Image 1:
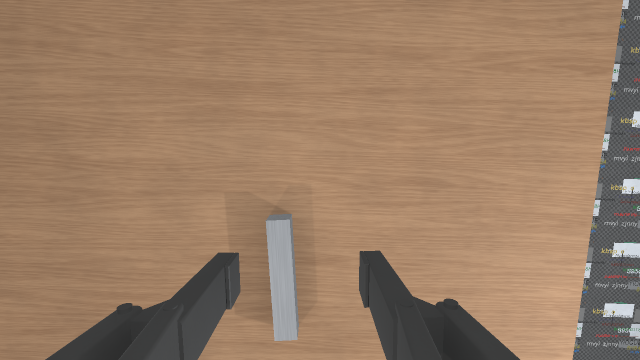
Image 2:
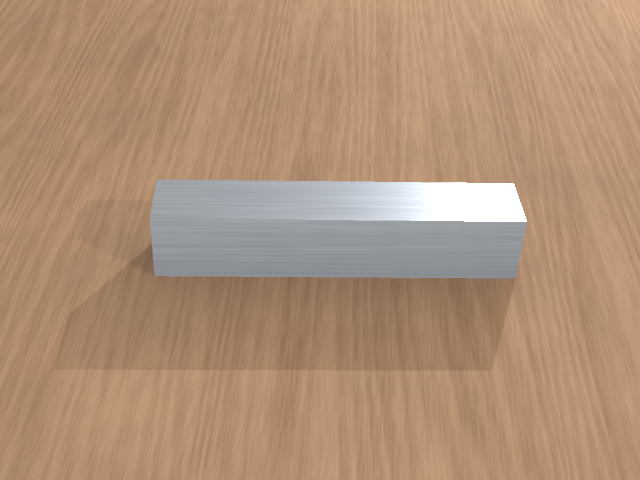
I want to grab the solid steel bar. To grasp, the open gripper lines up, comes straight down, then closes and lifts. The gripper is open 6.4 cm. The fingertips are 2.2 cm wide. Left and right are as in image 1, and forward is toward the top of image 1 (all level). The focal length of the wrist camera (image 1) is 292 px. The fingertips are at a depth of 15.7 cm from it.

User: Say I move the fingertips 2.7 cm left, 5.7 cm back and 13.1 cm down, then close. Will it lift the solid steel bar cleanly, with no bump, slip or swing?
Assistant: Yes.

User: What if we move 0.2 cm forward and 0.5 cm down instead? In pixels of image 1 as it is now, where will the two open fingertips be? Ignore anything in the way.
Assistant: (242, 264) and (357, 263)

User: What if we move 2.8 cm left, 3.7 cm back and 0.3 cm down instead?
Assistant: (193, 334) and (307, 332)

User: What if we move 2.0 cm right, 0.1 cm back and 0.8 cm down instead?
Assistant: (279, 267) and (392, 265)

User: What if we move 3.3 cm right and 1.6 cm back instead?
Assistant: (301, 299) and (418, 297)

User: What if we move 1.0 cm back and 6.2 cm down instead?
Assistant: (262, 249) and (347, 248)

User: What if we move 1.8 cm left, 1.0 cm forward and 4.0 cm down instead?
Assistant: (228, 232) and (324, 231)

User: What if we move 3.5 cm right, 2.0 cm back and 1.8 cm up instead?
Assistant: (303, 326) and (435, 325)
